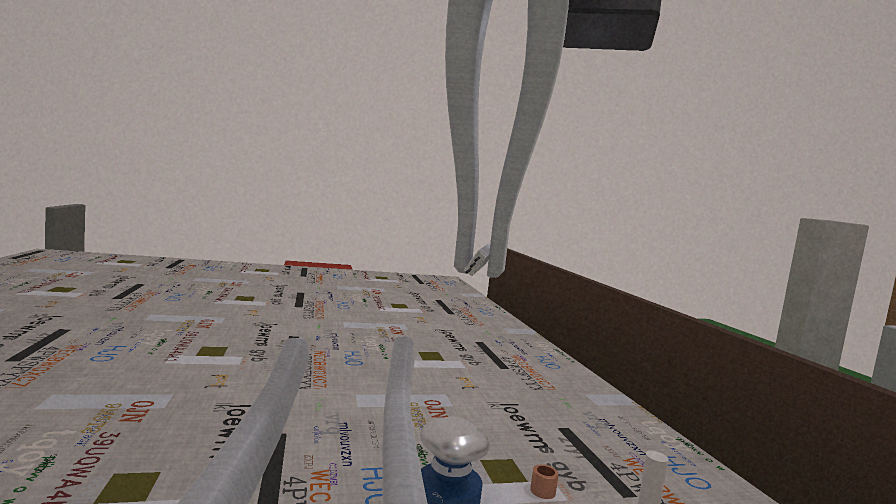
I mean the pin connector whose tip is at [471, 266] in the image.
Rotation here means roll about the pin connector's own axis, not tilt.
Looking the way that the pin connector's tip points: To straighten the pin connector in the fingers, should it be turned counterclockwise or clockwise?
Clockwise

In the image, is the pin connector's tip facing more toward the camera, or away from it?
Toward
